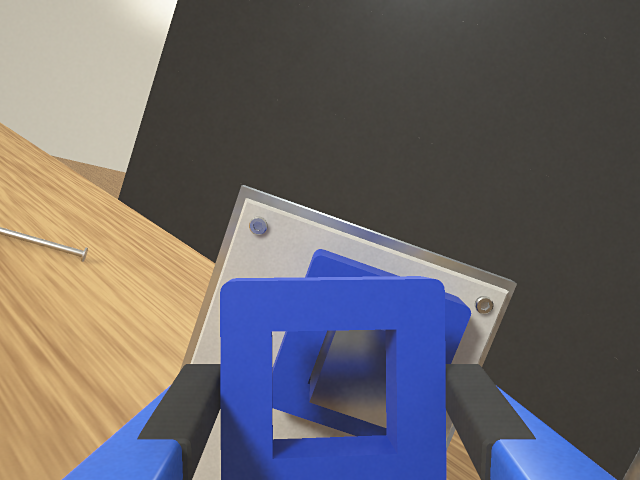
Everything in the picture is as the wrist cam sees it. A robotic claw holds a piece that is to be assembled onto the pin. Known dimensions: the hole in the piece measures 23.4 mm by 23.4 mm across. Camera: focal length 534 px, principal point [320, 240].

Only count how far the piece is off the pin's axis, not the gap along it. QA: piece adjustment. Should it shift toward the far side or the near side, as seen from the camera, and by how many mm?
Far side, 6.6 mm
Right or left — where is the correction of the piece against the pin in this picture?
Right
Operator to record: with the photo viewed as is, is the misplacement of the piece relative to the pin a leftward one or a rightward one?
Leftward
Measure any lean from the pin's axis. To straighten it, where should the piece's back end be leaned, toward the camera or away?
It should be leaned away from the camera.
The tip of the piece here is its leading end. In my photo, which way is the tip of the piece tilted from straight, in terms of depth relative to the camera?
Away from the camera
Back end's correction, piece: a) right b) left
b
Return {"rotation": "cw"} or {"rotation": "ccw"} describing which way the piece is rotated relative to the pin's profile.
{"rotation": "ccw"}
